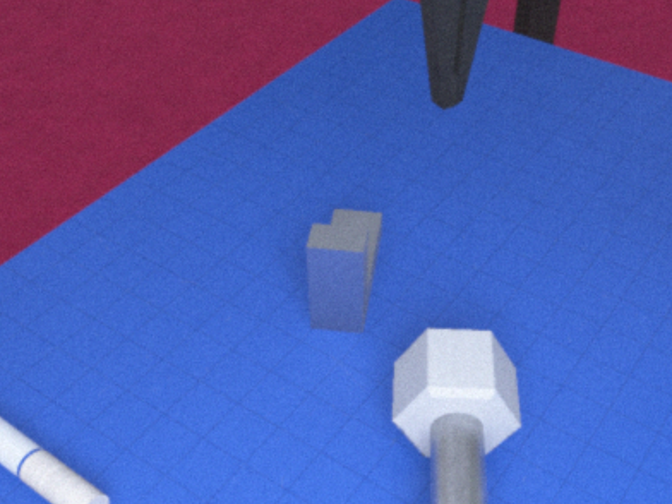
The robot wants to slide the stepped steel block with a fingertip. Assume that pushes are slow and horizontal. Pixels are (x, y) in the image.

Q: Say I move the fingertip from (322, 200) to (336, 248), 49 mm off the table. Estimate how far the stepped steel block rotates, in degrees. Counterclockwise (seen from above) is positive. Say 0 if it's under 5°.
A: 15
